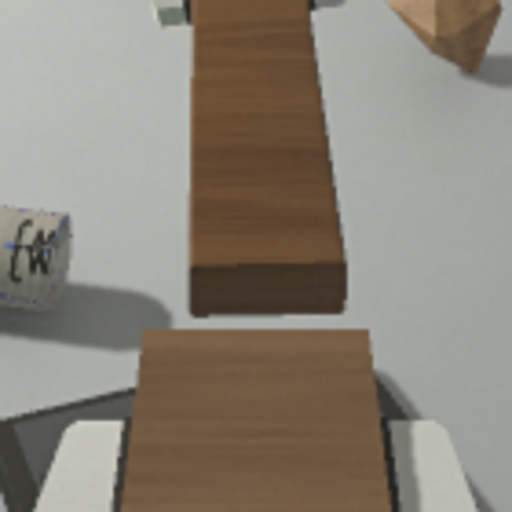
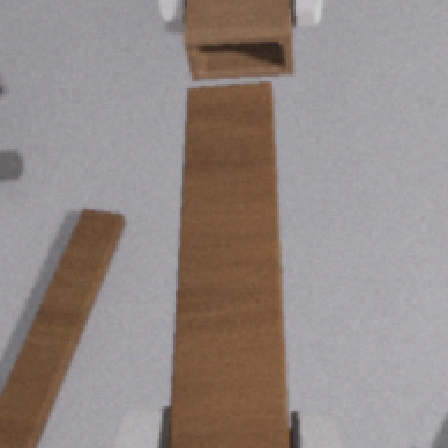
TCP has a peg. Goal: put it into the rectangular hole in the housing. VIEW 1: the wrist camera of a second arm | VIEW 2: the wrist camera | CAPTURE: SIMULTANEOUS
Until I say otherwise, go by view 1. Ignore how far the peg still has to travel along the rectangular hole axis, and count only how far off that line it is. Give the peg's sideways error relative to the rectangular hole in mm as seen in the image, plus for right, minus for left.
+1 mm

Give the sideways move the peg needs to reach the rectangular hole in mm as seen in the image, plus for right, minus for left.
-1 mm

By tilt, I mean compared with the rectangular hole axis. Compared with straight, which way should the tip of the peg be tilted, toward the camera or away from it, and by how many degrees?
Toward the camera, 4°

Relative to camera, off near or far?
Near

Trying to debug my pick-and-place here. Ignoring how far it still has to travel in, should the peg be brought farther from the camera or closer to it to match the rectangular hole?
Farther

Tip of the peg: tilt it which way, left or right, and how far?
2° to the left

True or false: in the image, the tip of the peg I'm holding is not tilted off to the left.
True
